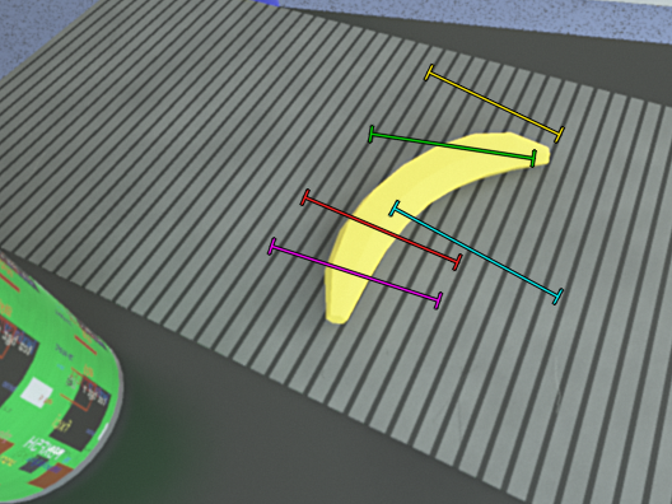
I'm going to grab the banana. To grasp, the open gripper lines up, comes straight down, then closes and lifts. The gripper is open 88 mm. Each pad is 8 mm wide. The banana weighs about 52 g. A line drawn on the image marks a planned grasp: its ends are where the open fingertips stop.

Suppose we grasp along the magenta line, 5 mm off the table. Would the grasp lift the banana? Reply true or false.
true
